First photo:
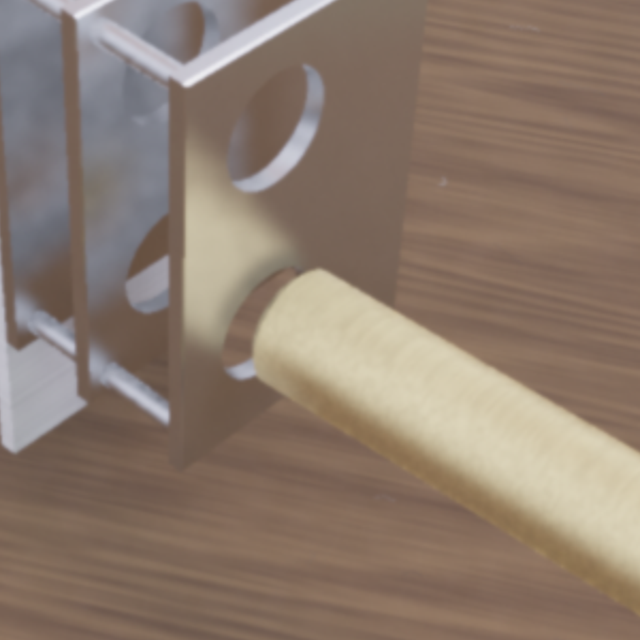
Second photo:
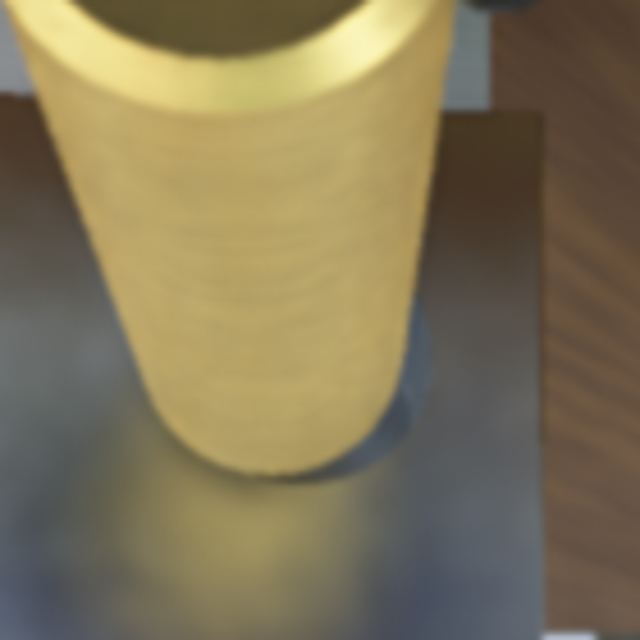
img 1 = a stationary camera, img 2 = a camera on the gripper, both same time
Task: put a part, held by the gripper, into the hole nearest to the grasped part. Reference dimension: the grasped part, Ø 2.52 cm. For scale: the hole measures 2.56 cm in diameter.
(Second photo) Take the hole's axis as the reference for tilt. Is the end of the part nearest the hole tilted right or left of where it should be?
right
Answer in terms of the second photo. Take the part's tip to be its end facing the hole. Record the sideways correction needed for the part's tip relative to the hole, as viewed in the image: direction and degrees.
Left, 2°
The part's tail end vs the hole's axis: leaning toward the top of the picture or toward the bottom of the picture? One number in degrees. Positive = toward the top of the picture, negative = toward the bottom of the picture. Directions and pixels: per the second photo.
-2
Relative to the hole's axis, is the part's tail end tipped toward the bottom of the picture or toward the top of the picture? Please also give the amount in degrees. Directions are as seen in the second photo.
2° down
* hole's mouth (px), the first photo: (266, 323)
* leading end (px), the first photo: (287, 322)
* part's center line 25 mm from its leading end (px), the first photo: (384, 380)
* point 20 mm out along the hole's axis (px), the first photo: (341, 373)
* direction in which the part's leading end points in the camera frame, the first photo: [-0.75, -0.47, 0.46]
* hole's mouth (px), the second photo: (301, 354)
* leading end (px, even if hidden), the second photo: (271, 347)
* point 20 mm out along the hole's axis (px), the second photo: (308, 302)
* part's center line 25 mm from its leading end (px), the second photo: (265, 286)
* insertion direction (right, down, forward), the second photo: [0.00, 0.32, 0.95]
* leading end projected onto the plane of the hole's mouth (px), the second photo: (271, 354)
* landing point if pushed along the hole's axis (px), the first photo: (277, 315)
